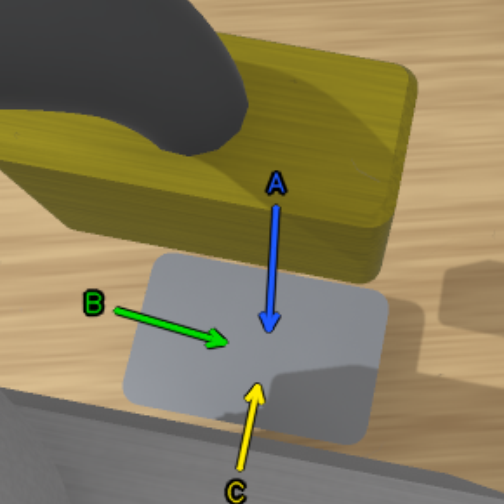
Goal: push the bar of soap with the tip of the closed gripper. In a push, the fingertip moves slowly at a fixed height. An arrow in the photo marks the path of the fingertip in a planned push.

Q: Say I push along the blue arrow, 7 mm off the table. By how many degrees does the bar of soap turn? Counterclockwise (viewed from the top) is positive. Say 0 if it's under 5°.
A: 0
